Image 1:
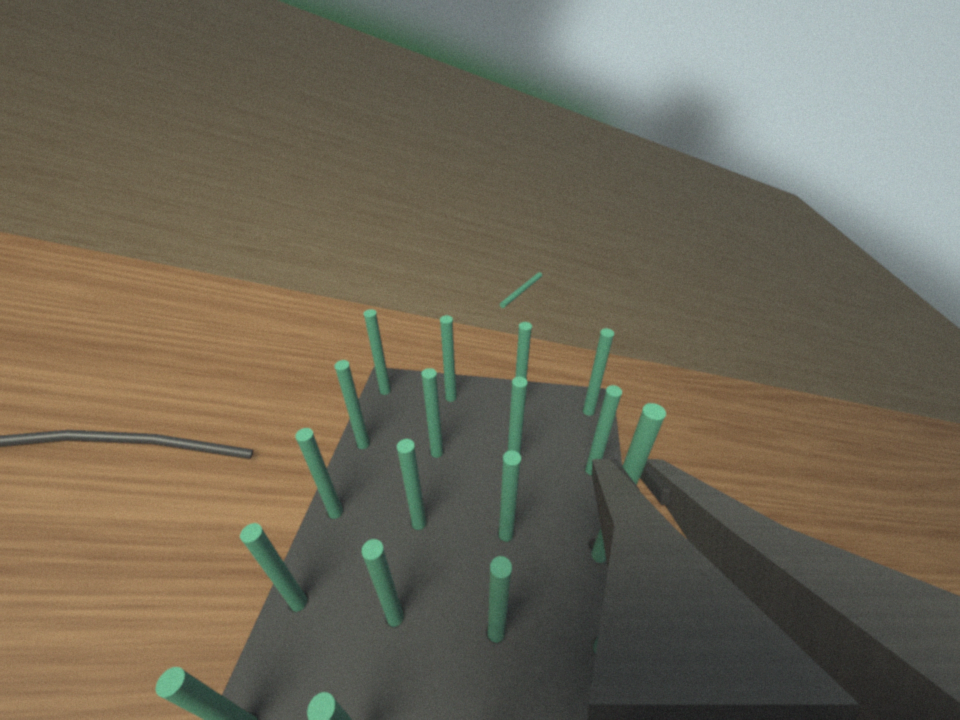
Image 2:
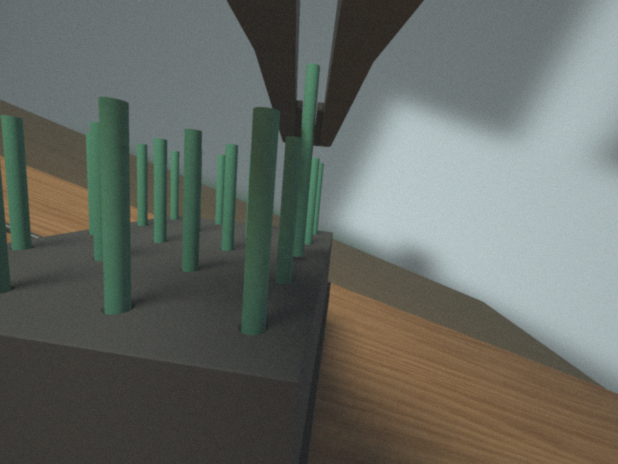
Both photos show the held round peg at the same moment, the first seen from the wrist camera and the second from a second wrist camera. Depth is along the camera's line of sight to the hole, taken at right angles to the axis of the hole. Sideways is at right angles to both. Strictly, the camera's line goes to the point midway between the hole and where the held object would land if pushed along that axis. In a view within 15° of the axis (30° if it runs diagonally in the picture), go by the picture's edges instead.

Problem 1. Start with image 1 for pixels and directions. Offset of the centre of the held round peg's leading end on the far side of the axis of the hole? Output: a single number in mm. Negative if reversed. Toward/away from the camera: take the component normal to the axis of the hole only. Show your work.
Image 1: tip at x=599, y=555, hole at x=596, y=544
Image 2: tip at x=297, y=255, hole at x=298, y=257
Let g be the gap along the axis, d the offset away from image 1's camera, and s the offset to the right in image 1
s ≈ 1.9 mm
In image 1 it looks -2.7 mm out along the axis: 0.49 g + 0.87 d - 0.01 s = -2.7
In image 2 it looks 0.8 mm out along the axis: 0.97 g + 0.22 d - 0.12 s = 0.8
Solving: g = 2.0 mm, d = -4.2 mm
Final answer: -4.2

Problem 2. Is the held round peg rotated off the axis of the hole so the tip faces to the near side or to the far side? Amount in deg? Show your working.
If it were straight, the held round peg would be seen about 28° from end-on
It's seen about 28° from end-on
Its back end leans 28 - 28 = 0°
Final answer: 0°

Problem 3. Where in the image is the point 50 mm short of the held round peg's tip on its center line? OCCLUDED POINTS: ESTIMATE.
x=632, y=468

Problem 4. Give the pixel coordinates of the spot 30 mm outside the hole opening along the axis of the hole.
x=613, y=498

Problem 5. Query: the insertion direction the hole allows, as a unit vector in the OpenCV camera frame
[0.00, 0.75, 0.67]

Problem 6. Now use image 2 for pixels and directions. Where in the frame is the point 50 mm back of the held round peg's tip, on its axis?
x=308, y=128

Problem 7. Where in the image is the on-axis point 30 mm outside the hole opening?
x=304, y=186

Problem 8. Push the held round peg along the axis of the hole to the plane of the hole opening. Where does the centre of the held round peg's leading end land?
x=297, y=259

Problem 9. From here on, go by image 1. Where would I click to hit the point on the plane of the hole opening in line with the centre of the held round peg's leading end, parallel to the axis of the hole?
x=598, y=557
